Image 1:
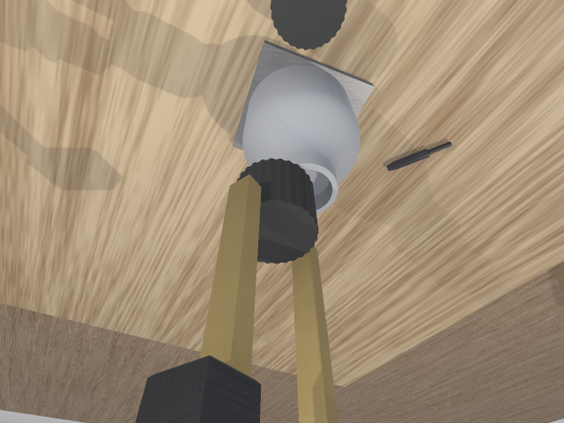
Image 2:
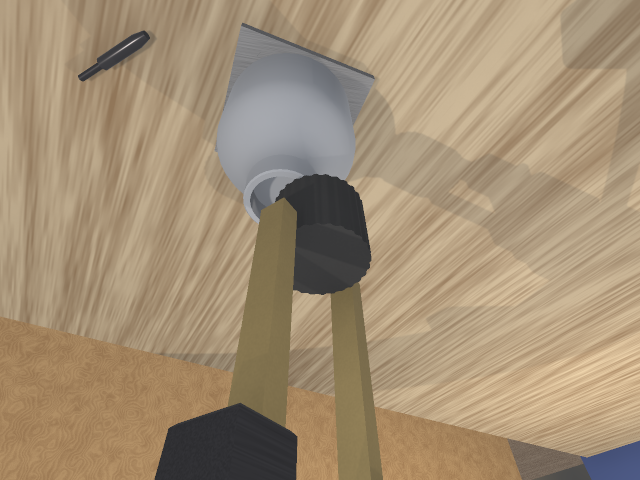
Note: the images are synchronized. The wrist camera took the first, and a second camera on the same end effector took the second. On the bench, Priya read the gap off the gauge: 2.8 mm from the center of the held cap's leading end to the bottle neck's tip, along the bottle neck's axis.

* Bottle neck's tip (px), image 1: [305, 192]
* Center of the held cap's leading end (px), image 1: [274, 191]
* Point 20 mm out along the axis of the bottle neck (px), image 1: [307, 217]
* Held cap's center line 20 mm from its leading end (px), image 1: [273, 217]
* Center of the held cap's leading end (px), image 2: [318, 211]
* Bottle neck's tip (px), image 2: [282, 203]
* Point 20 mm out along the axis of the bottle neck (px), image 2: [279, 232]
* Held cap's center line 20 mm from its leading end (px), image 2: [319, 241]
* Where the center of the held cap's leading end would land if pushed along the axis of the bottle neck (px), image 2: [318, 207]
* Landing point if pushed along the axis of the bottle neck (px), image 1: [274, 188]

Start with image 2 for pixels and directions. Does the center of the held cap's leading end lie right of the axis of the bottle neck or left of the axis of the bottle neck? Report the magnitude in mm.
16.5 mm right

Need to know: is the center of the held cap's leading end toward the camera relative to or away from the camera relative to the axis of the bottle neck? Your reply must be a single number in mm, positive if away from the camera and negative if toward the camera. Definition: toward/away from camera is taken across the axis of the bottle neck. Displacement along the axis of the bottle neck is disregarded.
1.9

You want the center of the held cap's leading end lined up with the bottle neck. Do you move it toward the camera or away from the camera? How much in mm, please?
1.9 mm toward

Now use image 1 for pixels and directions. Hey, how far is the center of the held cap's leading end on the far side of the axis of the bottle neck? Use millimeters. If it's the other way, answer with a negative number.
-3.3
